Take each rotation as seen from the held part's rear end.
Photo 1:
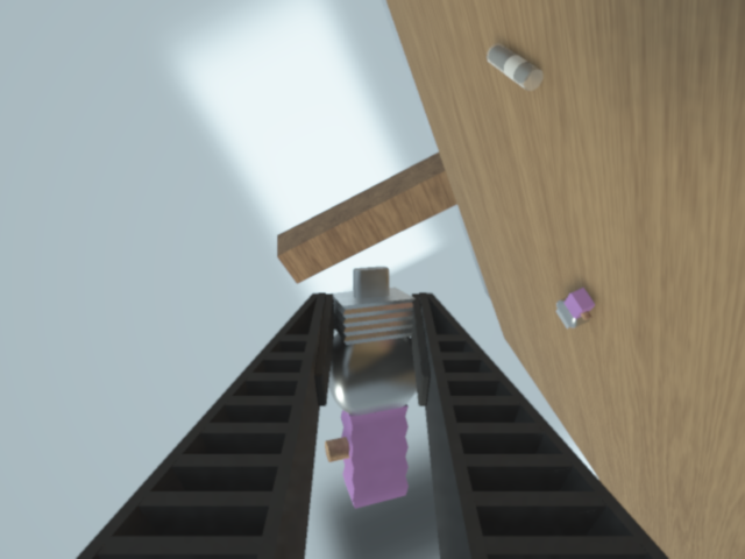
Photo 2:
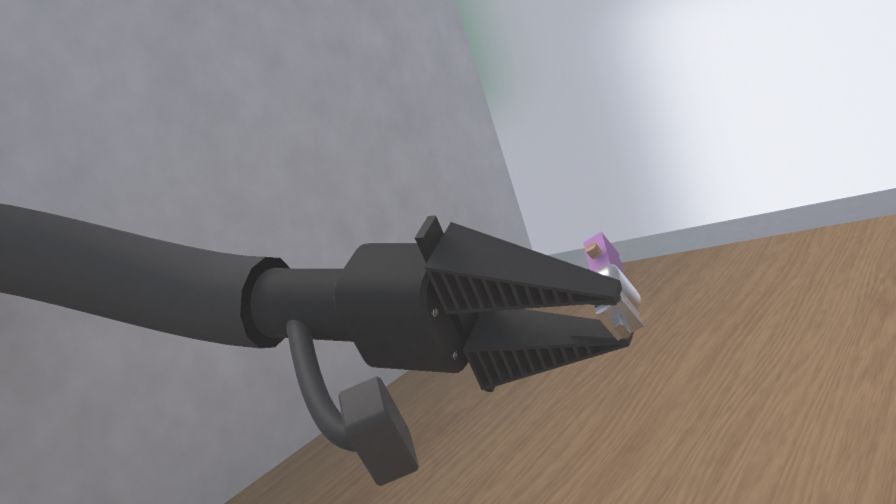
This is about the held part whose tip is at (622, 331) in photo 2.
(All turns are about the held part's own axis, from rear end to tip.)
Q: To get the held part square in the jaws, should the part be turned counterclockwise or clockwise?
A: Counterclockwise
